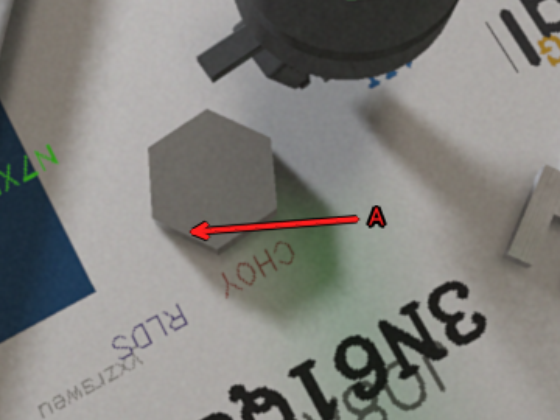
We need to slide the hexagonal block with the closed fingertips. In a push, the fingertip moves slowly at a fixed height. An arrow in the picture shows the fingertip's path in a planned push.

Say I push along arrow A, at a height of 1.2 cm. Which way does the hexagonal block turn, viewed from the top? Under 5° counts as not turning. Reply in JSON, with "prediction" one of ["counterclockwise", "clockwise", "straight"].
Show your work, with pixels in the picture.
The push goes from (355, 219) to (193, 231).
In the picture, it goes mostly left.
The center of mass is at (212, 182).
The push's line passes below the center of mass.
Pushing left, below the center of mass, turns it clockwise.
Answer: {"prediction": "clockwise"}
